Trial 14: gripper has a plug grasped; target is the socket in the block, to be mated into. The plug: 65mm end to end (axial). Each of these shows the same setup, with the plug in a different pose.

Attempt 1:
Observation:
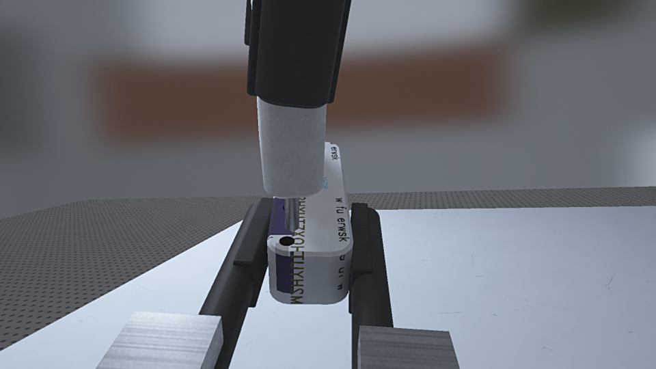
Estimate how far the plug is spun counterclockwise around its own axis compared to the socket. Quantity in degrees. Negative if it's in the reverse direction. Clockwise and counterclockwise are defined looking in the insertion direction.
+9
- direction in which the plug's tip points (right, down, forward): [-0.04, 0.84, 0.55]

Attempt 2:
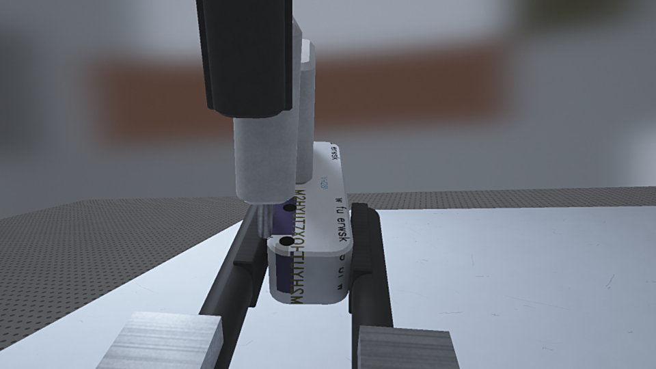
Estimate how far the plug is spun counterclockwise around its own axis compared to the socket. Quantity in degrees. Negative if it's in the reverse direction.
+8
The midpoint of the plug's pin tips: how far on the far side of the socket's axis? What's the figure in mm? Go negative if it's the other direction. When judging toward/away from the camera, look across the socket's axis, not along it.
+1.1
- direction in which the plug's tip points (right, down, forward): [-0.08, 0.86, 0.51]

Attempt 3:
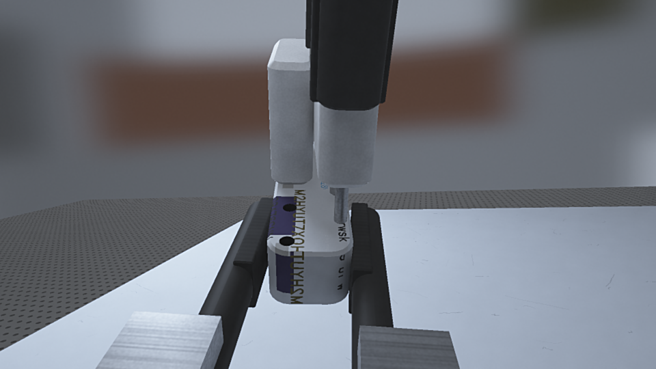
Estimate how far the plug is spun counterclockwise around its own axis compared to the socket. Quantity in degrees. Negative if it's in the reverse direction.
+2
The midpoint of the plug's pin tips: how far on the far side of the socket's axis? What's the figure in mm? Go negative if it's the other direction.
+7.9
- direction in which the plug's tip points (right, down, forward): [-0.03, 0.88, 0.48]

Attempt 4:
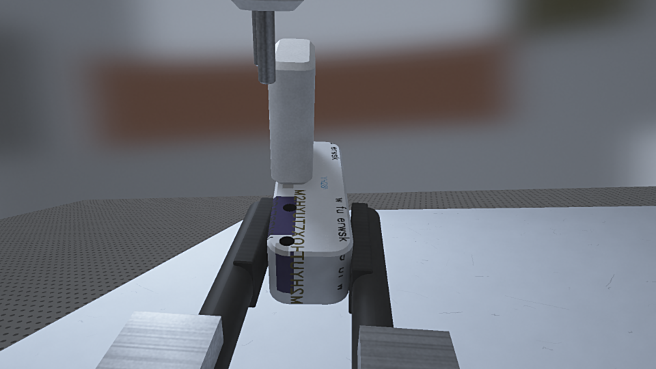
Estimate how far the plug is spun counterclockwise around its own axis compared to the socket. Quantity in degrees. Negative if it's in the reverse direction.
+10
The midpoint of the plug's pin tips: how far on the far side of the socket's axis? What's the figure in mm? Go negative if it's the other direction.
-0.5
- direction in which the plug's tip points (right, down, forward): [-0.04, 0.88, 0.48]

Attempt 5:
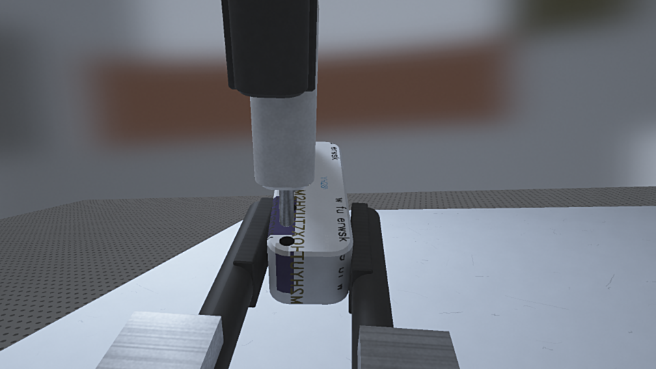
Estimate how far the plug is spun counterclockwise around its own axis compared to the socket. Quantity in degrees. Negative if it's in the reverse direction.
0
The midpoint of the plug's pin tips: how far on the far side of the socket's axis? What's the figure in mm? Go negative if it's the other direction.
0.0
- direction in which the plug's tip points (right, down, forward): [-0.04, 0.86, 0.51]
